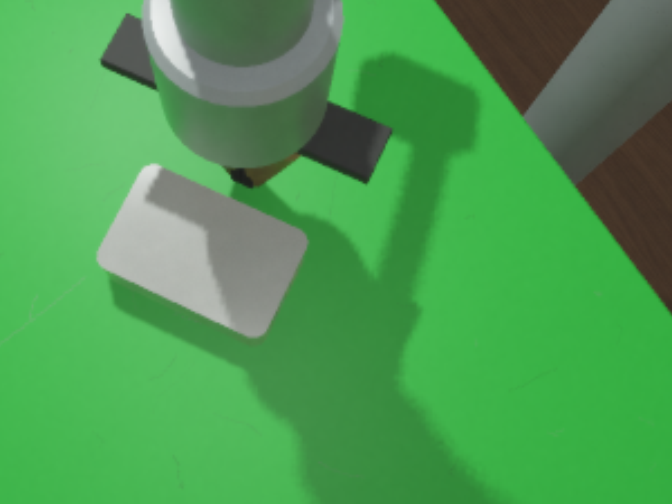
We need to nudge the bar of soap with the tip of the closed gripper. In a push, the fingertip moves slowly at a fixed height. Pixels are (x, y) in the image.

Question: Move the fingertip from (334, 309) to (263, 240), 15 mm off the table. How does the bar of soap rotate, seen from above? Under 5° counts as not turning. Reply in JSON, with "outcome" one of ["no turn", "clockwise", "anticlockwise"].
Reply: {"outcome": "anticlockwise"}
